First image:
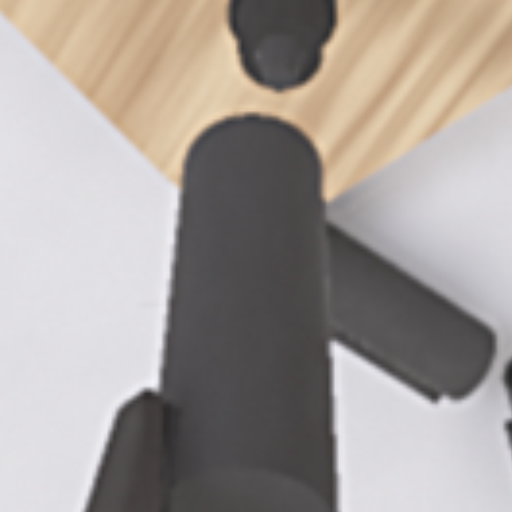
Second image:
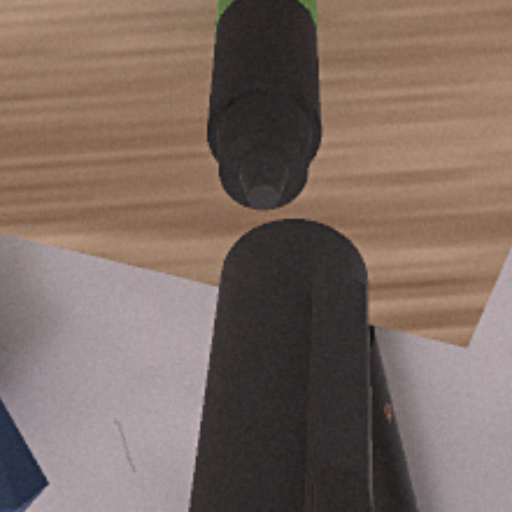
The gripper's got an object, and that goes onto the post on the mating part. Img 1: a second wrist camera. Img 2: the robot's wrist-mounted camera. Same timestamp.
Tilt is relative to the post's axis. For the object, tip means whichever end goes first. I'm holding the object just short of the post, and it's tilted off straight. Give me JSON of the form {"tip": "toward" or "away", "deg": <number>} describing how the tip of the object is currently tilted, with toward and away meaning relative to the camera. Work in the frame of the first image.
{"tip": "away", "deg": 2}
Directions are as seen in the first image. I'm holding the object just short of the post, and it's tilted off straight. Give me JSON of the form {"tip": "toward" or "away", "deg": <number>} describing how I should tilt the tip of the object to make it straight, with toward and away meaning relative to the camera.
{"tip": "toward", "deg": 2}
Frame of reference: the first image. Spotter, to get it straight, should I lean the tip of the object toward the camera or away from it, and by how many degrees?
Toward the camera, 2°
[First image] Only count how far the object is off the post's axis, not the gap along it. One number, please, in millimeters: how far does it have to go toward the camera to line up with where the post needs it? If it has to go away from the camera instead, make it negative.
+3.0 mm
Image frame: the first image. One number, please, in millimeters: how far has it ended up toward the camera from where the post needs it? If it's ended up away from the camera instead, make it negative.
-3.0 mm
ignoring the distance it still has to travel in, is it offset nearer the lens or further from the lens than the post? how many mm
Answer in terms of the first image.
further from the lens, 3.0 mm
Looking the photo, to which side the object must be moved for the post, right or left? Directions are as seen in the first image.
Right
